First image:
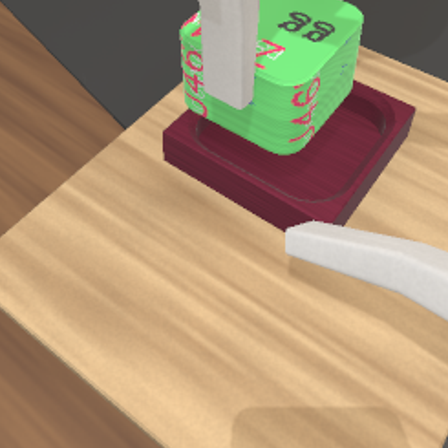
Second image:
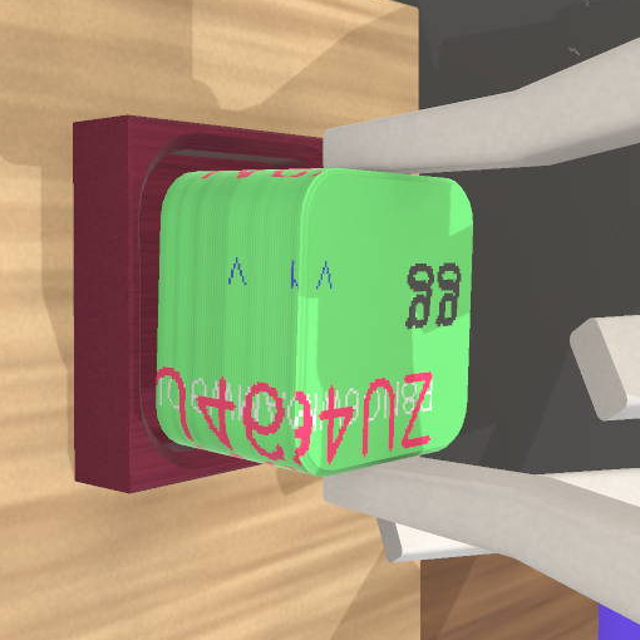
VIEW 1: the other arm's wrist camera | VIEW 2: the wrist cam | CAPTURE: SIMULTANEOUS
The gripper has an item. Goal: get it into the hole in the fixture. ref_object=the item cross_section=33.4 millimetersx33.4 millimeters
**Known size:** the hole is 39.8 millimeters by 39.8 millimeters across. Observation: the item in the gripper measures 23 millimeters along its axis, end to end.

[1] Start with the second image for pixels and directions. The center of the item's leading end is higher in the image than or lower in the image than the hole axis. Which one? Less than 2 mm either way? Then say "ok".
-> ok

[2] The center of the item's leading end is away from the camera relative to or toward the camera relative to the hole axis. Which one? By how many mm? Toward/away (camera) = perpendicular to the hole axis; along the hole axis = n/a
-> 7.1 mm toward

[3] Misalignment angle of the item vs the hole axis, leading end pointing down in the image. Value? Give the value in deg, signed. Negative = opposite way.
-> -2

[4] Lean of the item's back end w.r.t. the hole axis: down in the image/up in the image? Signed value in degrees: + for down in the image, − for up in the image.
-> +2

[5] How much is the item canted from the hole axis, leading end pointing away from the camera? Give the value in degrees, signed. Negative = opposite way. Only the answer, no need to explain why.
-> +1

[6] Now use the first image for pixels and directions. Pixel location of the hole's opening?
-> (292, 118)

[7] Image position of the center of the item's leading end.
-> (268, 93)

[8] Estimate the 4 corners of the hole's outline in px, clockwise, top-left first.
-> (181, 128), (268, 48), (399, 108), (323, 208)

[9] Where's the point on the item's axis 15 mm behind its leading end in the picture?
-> (270, 47)

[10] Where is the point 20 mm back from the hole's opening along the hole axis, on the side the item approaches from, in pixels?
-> (300, 57)

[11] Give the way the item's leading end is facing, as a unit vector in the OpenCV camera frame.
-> [0.04, 0.75, 0.66]

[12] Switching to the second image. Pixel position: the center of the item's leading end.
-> (248, 305)

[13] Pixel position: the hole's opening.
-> (254, 298)

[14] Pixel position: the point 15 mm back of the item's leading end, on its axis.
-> (341, 313)

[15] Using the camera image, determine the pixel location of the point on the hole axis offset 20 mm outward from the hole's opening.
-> (376, 302)

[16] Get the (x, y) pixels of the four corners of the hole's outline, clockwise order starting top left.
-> (150, 143), (340, 161), (341, 425), (151, 462)

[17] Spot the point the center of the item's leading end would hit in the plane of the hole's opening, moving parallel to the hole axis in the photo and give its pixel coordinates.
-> (219, 303)

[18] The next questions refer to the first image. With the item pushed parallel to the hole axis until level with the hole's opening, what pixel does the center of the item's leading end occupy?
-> (267, 107)
